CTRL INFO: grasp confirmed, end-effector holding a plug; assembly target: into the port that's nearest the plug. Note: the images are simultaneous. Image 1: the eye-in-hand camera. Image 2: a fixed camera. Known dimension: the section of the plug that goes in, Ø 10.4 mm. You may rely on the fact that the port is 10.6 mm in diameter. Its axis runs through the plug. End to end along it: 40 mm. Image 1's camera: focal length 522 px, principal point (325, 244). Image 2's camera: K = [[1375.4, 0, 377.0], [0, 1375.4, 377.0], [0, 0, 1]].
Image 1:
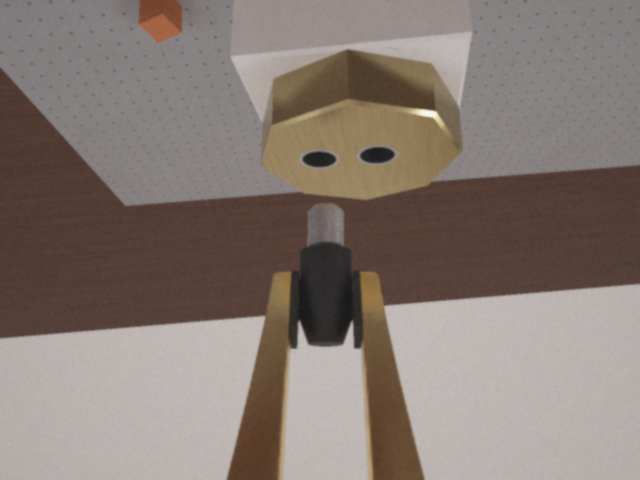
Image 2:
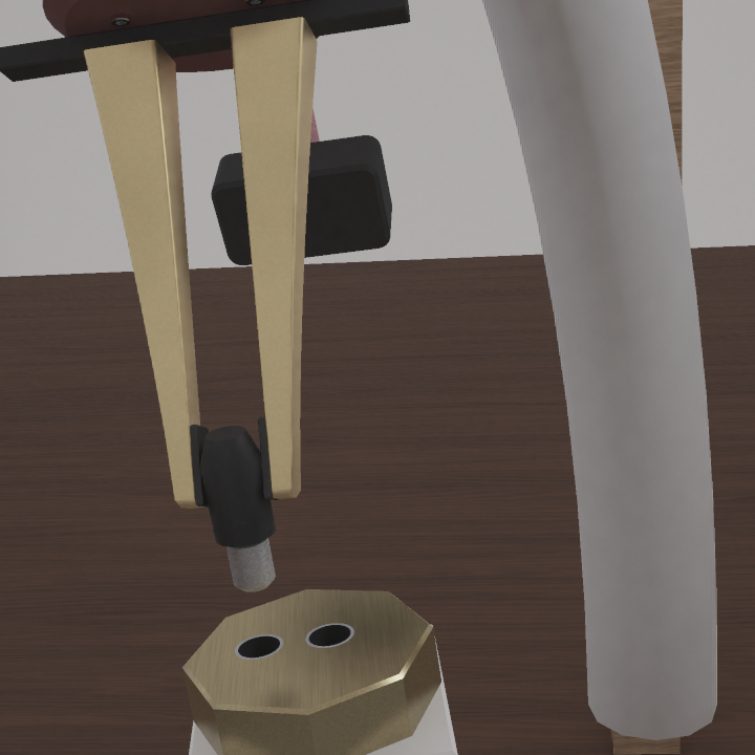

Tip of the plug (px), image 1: (325, 207)
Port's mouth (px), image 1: (319, 159)
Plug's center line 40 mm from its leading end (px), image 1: (325, 343)
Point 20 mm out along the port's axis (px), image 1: (319, 219)
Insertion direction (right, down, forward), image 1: [0.00, -0.95, 0.32]
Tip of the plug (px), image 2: (255, 585)
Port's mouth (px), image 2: (259, 647)
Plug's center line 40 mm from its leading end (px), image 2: (225, 434)
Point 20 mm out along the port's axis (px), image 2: (244, 574)
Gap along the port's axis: 16.5 mm
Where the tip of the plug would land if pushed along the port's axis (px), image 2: (267, 644)
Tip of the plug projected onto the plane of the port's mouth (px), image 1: (325, 157)
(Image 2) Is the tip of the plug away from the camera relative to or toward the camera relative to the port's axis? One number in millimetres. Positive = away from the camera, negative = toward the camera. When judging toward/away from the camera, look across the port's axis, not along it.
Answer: 0.4
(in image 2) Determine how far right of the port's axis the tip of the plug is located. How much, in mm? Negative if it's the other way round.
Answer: 2.1
